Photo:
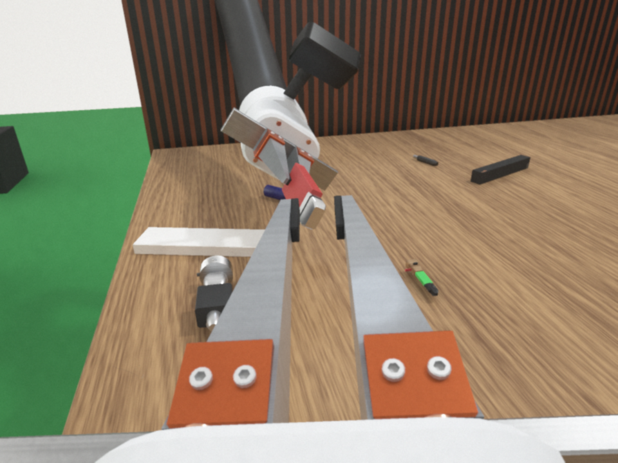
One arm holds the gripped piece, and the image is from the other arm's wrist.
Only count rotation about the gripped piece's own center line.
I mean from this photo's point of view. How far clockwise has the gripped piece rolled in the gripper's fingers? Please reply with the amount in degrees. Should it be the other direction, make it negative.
-6
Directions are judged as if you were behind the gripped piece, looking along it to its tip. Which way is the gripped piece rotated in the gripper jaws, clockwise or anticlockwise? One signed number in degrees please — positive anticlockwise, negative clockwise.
-6
